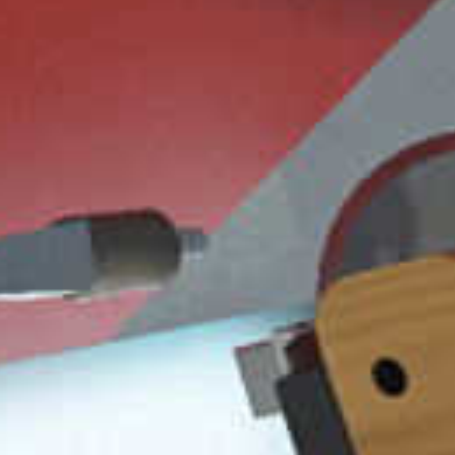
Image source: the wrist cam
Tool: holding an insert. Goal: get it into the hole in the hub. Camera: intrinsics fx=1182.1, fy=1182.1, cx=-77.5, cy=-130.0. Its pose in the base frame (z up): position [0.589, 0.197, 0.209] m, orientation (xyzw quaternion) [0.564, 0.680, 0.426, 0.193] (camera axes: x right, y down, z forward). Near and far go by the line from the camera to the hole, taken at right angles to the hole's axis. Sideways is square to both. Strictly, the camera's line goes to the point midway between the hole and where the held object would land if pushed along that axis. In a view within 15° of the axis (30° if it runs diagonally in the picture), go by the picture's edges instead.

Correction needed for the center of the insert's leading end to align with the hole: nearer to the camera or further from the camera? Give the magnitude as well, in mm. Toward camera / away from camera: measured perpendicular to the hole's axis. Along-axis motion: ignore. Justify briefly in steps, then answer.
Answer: Tip at (196, 241), hole at (389, 377)
Gap along the axis ≈ 1.8 mm
Pushed straight in, it lands at (204, 240)
Its miss has a component of 131.8 px further from the camera
Scale that way ≈ 7.65 px/mm
Offset = 131.8 / 7.65 = 17.2 mm
Answer: Nearer, 17.2 mm

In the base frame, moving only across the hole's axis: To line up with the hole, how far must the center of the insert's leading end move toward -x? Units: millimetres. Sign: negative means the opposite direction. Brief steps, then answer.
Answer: Move toward the bottom of the picture ≈ 18.7 mm, along [0.18, 0.06, 0.98]
Move further from the camera ≈ -17.2 mm, along [0.91, -0.40, -0.14]
x: 18.7 × 0.18 + -17.2 × 0.91 = -12.3 mm
Answer: +12.3

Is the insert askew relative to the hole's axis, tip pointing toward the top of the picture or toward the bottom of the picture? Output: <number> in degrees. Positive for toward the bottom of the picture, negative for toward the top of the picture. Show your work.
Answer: Tip at (196, 241)
30 mm back along its center line: (34, 263)
If it were straight, that would be at (37, 267)
The difference has a component of 5.1 px toward the top of the picture
At about 10.12 px/mm, that's 5.1 / 10.12 = 0.5 mm
Its back end leans asin(0.5 / 30) = 1° that way, so its tip points toward the bottom of the picture
Answer: +1

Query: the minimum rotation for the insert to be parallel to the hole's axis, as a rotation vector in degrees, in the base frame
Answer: [-1, 0, -1]

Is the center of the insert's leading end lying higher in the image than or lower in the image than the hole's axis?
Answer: Higher

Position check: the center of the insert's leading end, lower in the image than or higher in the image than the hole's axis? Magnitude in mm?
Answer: Higher, 18.7 mm

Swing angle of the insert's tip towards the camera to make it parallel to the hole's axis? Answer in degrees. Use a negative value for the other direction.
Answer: -1

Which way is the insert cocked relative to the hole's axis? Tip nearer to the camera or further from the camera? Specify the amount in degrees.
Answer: Nearer, 1°

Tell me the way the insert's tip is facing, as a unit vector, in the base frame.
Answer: [0.38, 0.92, -0.11]

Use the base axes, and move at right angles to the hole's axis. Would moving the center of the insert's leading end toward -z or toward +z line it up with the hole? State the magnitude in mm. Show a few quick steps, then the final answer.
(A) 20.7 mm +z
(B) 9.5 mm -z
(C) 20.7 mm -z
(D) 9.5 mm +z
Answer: Move toward the bottom of the picture ≈ 18.7 mm, along [0.18, 0.06, 0.98]
Move further from the camera ≈ -17.2 mm, along [0.91, -0.40, -0.14]
z: 18.7 × 0.98 + -17.2 × -0.14 = 20.7 mm
Answer: A
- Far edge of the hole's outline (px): (373, 380)
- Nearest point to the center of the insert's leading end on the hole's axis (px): (382, 379)
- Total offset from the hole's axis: 25.4 mm
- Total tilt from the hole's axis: 1°
